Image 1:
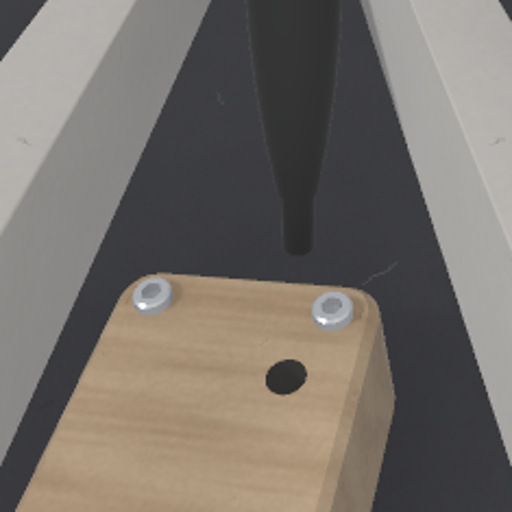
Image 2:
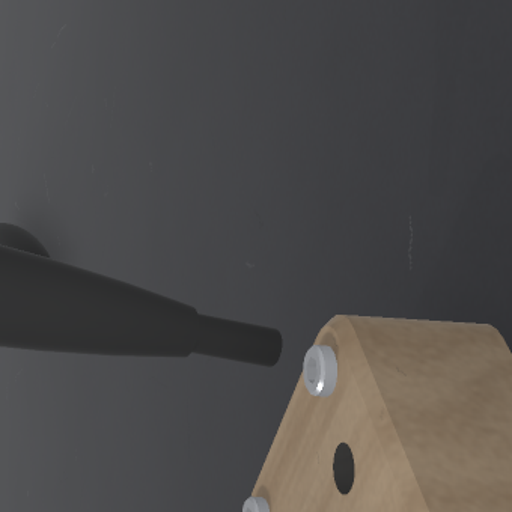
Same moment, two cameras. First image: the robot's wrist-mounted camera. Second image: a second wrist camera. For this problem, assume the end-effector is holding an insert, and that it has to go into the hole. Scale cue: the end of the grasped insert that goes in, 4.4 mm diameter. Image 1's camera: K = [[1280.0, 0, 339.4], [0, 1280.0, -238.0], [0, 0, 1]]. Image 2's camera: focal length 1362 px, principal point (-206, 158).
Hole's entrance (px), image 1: (286, 376)
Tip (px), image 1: (298, 243)
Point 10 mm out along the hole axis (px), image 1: (271, 314)
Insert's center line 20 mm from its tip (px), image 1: (296, 123)
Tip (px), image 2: (273, 347)
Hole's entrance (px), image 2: (343, 468)
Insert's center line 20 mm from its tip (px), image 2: (98, 314)
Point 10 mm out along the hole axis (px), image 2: (240, 462)
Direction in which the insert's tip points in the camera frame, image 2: [0.98, 0.19, 0.09]
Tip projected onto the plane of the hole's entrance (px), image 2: (281, 348)
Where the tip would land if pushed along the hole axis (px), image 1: (299, 249)

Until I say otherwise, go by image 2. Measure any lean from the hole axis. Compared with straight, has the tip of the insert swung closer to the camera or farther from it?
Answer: farther

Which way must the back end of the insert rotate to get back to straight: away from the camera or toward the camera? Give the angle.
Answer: Away from the camera, 5.5°

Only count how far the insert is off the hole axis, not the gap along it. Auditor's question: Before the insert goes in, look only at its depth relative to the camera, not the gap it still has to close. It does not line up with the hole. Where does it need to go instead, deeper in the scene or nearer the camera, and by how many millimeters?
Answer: Nearer the camera, 16.1 mm

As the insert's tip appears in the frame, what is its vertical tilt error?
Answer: Tip tilted down

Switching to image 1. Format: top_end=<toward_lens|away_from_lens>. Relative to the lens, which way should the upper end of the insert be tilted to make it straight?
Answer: top_end=away_from_lens

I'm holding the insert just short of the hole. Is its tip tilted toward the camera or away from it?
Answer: Away from the camera.
